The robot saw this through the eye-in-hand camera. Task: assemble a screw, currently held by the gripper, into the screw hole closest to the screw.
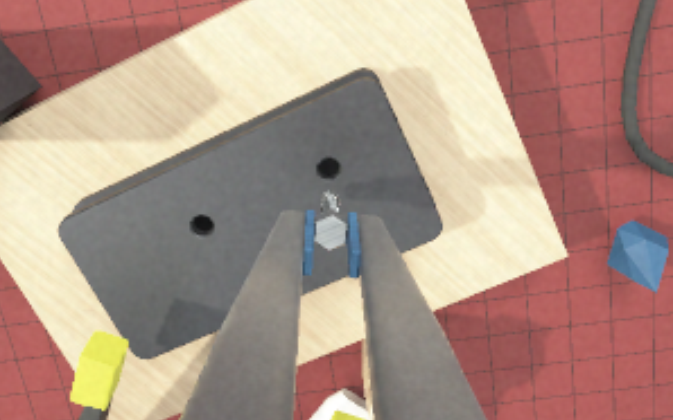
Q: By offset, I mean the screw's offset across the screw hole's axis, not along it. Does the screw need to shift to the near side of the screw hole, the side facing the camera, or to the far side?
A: near

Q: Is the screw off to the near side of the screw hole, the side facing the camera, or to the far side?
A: far
